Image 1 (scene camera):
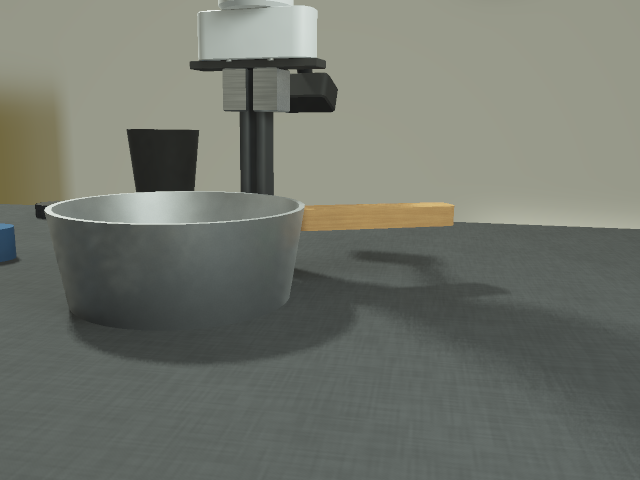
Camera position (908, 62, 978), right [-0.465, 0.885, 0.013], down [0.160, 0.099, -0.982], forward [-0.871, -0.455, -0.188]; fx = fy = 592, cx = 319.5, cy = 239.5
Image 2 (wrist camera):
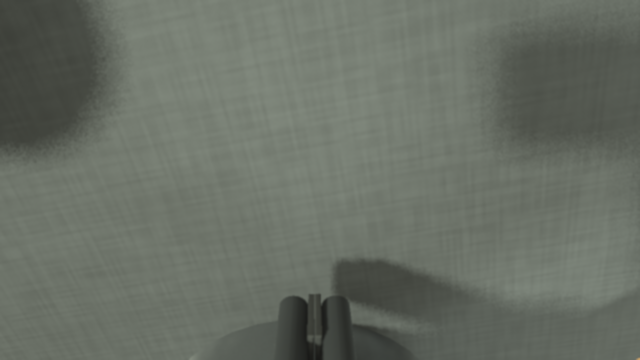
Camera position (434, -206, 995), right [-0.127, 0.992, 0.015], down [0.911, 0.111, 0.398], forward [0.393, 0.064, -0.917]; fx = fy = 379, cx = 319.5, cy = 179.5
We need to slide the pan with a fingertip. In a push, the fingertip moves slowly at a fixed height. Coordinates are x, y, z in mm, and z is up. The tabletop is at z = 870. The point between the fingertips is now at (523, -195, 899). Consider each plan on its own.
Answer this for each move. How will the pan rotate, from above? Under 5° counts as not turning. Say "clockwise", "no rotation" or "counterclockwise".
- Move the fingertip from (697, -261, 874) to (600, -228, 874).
clockwise
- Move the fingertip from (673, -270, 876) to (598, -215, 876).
clockwise
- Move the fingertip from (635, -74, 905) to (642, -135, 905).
clockwise
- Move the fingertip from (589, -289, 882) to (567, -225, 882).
clockwise
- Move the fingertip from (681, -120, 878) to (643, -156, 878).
no rotation
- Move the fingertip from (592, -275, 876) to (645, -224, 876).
counterclockwise
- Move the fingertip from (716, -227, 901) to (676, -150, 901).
counterclockwise
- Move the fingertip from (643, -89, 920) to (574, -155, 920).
counterclockwise
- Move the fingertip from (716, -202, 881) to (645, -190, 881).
no rotation
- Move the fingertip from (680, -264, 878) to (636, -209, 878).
no rotation
